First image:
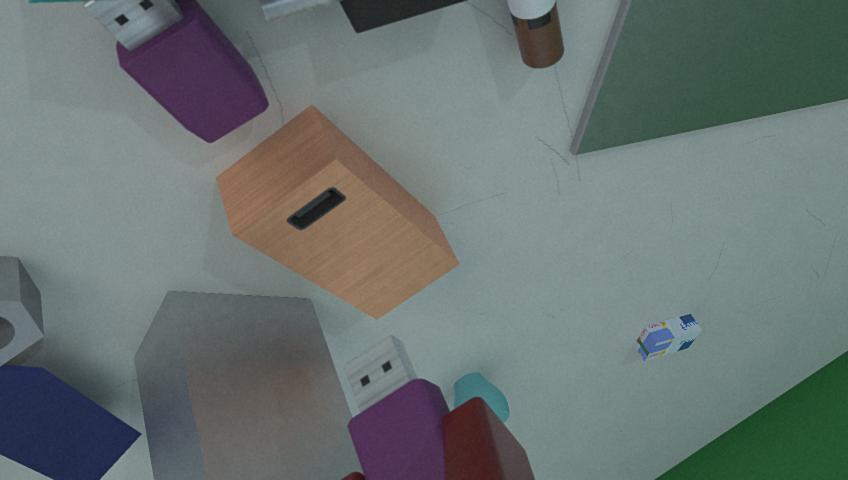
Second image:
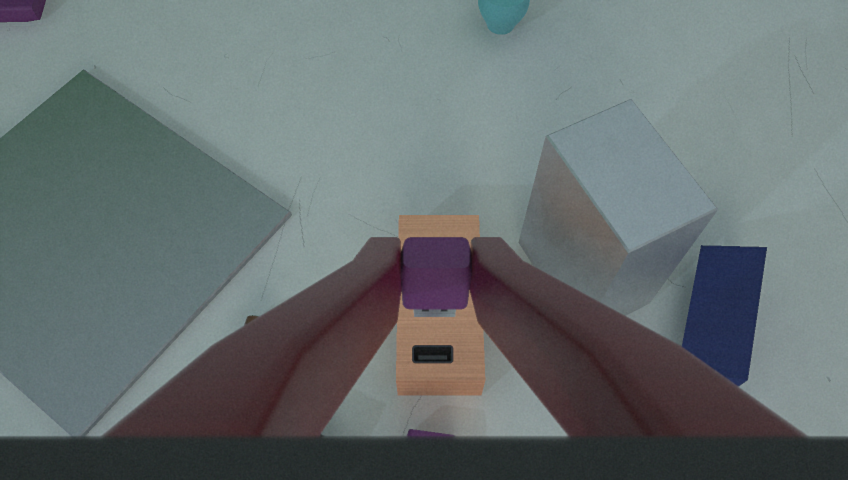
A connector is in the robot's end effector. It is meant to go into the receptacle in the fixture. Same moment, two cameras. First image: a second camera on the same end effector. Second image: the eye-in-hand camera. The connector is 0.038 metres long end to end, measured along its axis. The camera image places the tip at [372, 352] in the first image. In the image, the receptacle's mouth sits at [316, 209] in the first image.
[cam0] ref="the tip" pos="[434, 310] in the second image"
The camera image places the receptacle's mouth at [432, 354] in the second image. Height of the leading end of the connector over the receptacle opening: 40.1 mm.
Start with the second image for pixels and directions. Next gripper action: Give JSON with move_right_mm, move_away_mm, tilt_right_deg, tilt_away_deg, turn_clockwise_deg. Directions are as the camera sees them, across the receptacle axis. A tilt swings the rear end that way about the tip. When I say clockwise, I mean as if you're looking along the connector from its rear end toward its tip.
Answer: {"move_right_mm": -0.1, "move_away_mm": -0.3, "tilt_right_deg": 0, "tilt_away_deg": 0, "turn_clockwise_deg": 0}
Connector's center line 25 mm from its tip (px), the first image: [417, 466]
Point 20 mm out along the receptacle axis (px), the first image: [342, 275]
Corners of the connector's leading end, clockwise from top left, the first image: [342, 365], [390, 333], [402, 339], [355, 370]
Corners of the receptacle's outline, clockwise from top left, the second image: [414, 346], [451, 346], [451, 361], [414, 361]
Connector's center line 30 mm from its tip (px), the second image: [436, 266]
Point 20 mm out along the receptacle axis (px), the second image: [433, 334]
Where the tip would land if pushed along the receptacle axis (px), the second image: [433, 353]
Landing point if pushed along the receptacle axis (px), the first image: [316, 209]
